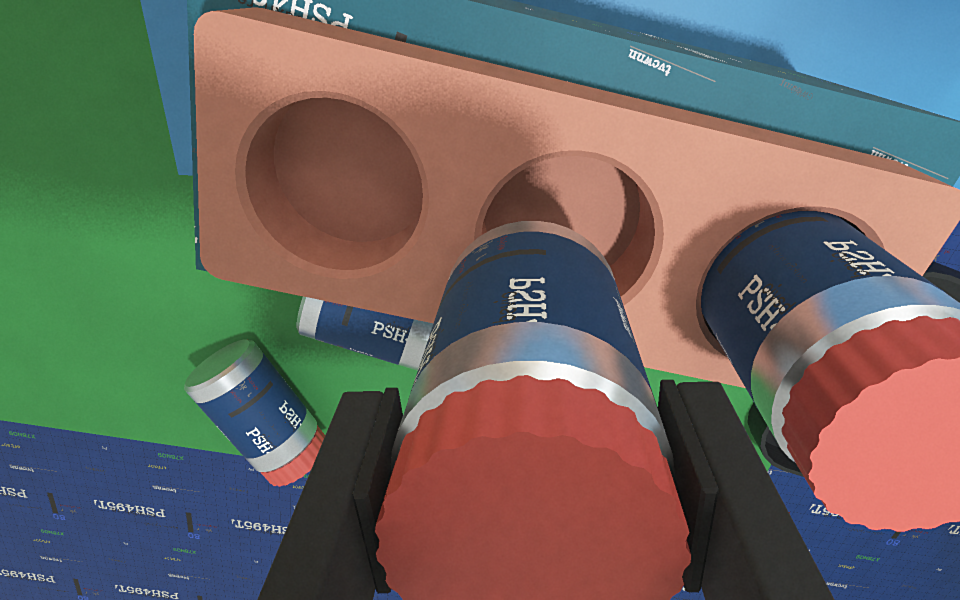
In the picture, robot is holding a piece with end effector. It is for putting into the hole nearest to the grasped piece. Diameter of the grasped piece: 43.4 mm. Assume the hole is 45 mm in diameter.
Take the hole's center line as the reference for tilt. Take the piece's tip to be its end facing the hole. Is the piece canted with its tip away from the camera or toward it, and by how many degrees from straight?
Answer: Tip away from the camera, 4°
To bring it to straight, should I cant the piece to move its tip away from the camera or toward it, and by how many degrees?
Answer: Tip toward the camera, 4°
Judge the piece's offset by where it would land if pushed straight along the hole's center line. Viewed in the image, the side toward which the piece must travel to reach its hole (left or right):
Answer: Right
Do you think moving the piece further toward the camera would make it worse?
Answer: No
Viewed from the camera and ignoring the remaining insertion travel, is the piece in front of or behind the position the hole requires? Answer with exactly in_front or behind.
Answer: behind
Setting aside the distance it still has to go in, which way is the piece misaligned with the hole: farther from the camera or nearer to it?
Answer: Farther
